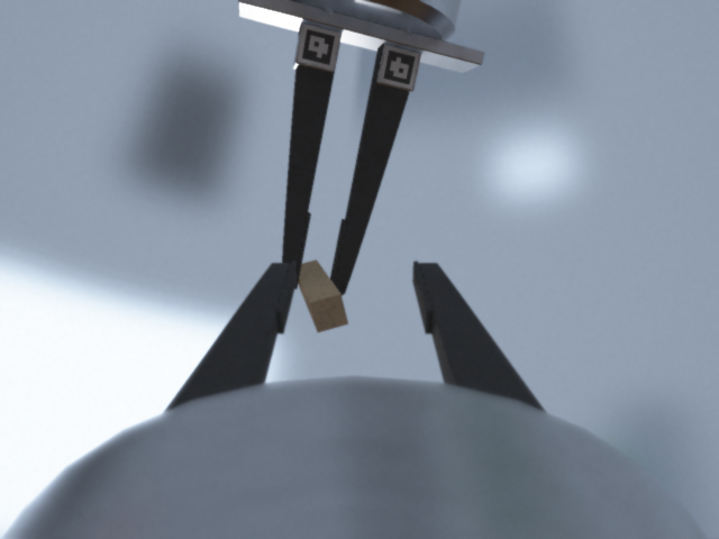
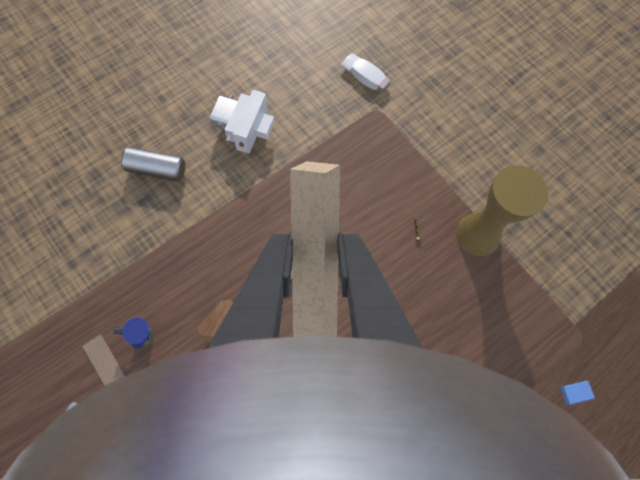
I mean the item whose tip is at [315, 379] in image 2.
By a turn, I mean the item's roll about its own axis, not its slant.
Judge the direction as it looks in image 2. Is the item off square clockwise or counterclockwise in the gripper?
clockwise
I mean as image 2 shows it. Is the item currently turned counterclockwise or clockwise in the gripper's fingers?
clockwise
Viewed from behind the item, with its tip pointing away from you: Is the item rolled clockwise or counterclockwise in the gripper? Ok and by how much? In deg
clockwise, 25°
